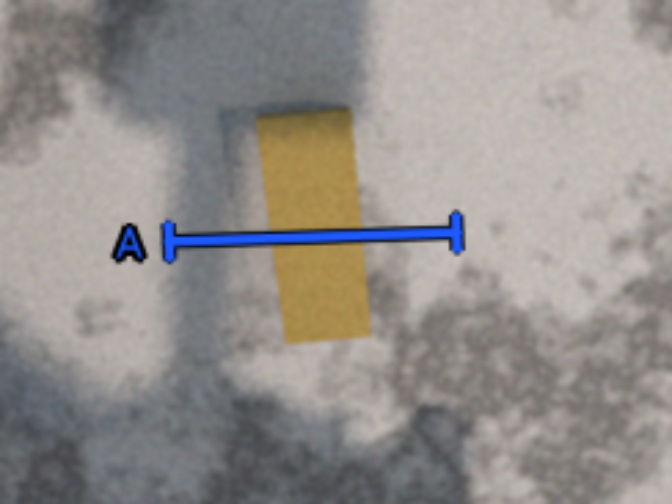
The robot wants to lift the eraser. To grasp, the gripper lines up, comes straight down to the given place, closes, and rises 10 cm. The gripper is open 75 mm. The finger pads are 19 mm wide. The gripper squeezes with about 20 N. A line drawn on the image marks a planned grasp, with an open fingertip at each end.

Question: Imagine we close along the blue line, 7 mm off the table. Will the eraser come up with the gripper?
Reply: Yes
